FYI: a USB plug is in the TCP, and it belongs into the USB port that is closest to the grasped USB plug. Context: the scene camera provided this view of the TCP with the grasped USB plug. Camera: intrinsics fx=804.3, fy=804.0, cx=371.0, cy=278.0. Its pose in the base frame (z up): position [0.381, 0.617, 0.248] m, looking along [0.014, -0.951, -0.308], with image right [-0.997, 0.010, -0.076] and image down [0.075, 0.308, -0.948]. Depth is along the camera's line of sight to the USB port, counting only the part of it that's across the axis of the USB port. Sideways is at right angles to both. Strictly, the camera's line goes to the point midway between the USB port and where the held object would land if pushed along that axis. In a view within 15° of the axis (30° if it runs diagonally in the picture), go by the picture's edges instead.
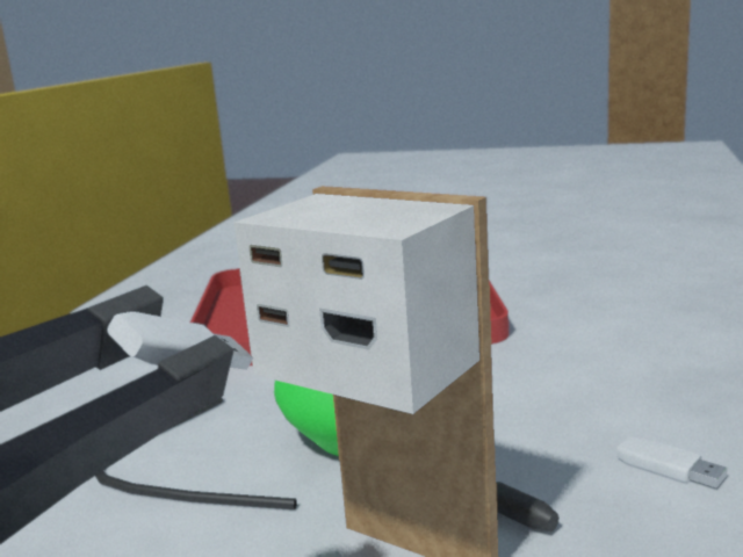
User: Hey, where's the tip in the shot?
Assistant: (238, 353)
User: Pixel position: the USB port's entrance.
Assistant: (272, 315)
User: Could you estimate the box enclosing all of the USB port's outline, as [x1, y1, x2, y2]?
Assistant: [258, 305, 288, 325]
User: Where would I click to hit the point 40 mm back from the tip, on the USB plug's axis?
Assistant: (140, 337)
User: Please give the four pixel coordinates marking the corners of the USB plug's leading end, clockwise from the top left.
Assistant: (230, 336), (254, 358), (246, 370), (223, 348)
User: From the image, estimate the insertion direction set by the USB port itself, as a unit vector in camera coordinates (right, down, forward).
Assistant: [0.57, -0.30, 0.77]
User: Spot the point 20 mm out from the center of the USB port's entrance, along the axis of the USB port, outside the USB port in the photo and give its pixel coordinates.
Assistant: (230, 336)
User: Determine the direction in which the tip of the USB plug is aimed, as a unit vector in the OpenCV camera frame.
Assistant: [0.51, 0.18, 0.84]
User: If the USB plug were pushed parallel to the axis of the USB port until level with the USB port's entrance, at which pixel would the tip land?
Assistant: (286, 328)
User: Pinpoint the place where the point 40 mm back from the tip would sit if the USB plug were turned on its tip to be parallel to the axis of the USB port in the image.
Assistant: (135, 408)
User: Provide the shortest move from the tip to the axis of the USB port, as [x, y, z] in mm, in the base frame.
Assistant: [4.2, -2.9, 3.8]
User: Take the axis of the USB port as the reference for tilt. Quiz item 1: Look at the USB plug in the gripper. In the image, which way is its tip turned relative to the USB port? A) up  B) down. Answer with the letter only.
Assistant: B
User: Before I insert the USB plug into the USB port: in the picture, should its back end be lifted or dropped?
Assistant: Dropped
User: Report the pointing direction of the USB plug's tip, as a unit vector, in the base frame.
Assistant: [-0.48, -0.74, -0.47]
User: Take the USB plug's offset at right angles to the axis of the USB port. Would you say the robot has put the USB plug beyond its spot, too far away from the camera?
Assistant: No
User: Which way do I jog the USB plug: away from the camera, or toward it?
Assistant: away
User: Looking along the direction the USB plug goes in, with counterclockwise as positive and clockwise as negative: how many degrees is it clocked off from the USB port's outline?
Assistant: -24°
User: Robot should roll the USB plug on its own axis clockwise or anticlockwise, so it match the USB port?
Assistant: anticlockwise
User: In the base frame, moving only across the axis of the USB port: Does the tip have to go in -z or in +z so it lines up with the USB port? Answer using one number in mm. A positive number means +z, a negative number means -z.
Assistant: 3.8
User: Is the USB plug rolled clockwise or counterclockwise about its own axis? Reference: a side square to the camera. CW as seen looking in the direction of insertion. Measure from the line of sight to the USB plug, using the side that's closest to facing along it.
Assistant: clockwise
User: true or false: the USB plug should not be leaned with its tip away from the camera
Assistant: true
